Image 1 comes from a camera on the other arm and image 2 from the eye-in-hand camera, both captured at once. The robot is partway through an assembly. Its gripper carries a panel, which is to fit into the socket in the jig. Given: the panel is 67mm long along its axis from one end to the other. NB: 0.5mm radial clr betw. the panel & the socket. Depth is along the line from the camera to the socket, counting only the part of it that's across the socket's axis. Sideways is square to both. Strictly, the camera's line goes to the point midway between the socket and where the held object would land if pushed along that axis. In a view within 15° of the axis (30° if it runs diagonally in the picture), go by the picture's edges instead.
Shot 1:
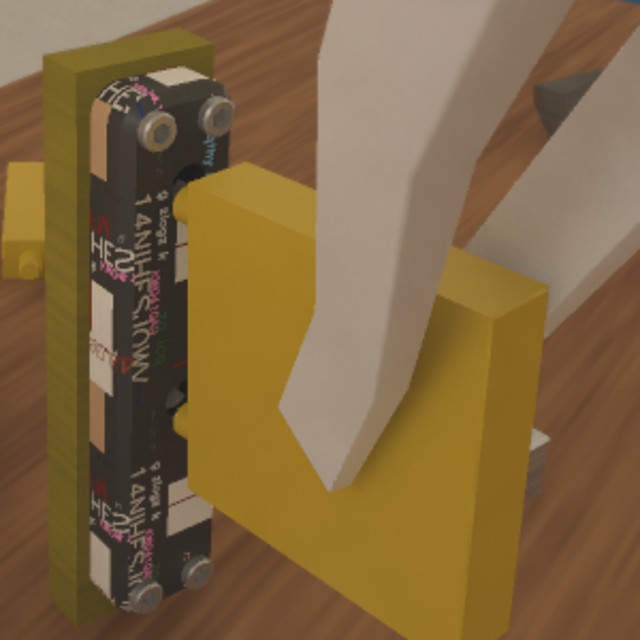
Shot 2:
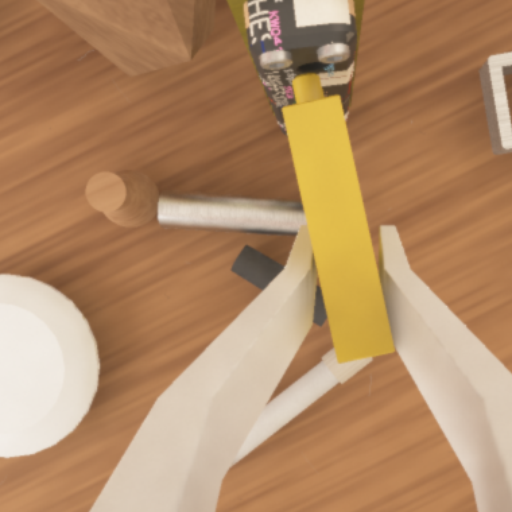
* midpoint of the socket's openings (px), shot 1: [187, 296]
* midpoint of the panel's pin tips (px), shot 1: [184, 313]
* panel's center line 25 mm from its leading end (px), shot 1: [287, 369]
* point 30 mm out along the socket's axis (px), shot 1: [298, 372]
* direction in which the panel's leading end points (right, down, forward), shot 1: [-0.64, -0.29, 0.71]
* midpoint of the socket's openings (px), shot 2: [316, 90]
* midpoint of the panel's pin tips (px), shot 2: [310, 99]
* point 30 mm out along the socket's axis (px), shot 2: [330, 203]
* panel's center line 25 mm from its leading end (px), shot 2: [330, 191]
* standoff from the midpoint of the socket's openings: 1.9 mm
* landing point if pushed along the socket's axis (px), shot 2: [309, 92]
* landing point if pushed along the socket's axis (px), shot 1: [178, 308]
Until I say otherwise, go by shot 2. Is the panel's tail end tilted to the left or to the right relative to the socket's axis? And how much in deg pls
right, 6°
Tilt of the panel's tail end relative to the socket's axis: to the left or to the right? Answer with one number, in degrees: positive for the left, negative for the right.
-6
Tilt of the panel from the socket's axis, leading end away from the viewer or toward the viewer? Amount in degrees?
away, 1°
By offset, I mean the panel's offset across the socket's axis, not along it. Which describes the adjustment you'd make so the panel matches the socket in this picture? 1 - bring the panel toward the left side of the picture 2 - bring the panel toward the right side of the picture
2
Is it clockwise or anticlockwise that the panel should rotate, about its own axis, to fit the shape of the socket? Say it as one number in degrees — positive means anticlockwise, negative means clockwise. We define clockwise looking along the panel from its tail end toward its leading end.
-1
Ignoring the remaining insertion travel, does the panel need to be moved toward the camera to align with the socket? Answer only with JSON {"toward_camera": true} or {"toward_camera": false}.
{"toward_camera": true}
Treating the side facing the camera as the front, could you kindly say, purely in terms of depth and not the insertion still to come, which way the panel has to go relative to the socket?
Toward the front
